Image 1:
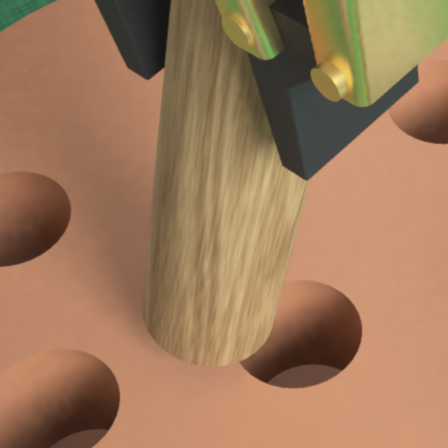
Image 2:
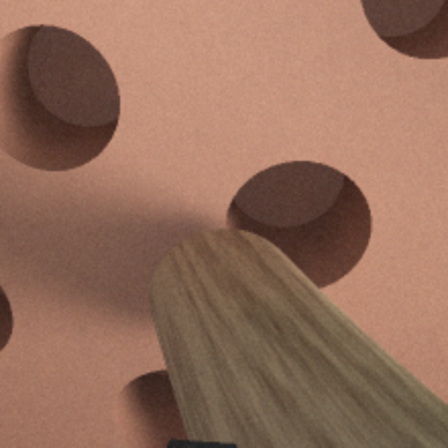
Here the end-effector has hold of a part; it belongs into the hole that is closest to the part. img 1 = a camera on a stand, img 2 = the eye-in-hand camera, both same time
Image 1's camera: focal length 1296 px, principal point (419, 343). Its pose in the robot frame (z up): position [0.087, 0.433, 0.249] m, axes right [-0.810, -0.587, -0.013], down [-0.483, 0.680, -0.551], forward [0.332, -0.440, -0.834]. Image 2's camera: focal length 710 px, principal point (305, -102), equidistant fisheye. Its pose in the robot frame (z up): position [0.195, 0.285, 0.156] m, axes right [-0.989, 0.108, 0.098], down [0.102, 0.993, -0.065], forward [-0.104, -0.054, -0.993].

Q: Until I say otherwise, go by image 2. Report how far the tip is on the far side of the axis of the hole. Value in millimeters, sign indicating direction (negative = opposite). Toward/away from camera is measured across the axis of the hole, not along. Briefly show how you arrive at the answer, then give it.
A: Image 2: tip at (224, 298), hole at (298, 229)
Image 1: tip at (208, 309), hole at (297, 332)
Let g be the gap along the axis, d the offset away from image 2's camera, and s the offset to the right in image 2
s ≈ -13.6 mm
In image 2 it looks 9.1 mm out along the axis: 0.4 g + 0.91 d + 0.12 s = 9.1
In image 1 it looks 7.0 mm out along the axis: 0.57 g - 0.54 d - 0.62 s = 7.0
Solving: g = 6.1 mm, d = 9.1 mm
Answer: +9.1
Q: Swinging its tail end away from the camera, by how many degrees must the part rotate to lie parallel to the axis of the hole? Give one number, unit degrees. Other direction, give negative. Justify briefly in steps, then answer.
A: Tip at (224, 298)
30 mm back along its center line: (270, 373)
If it were straight, that would be at (223, 402)
The difference has a component of 21.5 px nearer to the camera
At about 5.95 px/mm, that's 21.5 / 5.95 = 3.6 mm
Its tail end leans asin(3.6 / 30) = 7° that way, so its tip points further from the camera
Answer: +7
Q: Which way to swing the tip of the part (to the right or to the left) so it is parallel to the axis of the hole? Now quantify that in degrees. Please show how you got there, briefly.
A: Tip at (224, 298)
30 mm back along its center line: (270, 373)
If it were straight, that would be at (223, 402)
The difference has a component of 50.3 px to the right
At about 7.88 px/mm, that's 50.3 / 7.88 = 6.4 mm
Its tail end leans asin(6.4 / 30) = 12° that way, so its tip points to the left
Answer: right, 12°
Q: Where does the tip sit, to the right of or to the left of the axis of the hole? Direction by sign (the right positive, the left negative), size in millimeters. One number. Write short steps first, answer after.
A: Tip at (224, 298), hole at (298, 229)
Gap along the axis ≈ 6.3 mm
Pushed straight in, it lands at (224, 281)
Its miss has a component of 79.0 px to the left
Scale that way ≈ 5.83 px/mm
Offset = 79.0 / 5.83 = 13.6 mm
Answer: -13.6
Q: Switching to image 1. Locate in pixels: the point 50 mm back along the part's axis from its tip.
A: (238, 142)
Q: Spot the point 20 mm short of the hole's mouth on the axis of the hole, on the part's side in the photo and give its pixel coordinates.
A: (286, 270)
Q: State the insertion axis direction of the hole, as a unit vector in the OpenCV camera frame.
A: [0.01, 0.55, 0.83]
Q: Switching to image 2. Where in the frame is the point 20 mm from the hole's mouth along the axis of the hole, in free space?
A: (311, 280)
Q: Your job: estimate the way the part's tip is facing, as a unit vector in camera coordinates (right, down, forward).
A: [-0.30, 0.20, 0.93]
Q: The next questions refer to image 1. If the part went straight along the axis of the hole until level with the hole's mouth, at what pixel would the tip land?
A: (213, 328)
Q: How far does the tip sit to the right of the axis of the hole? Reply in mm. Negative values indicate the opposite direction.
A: -15.5
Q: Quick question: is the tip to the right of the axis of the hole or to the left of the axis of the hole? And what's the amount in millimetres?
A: left, 15.5 mm
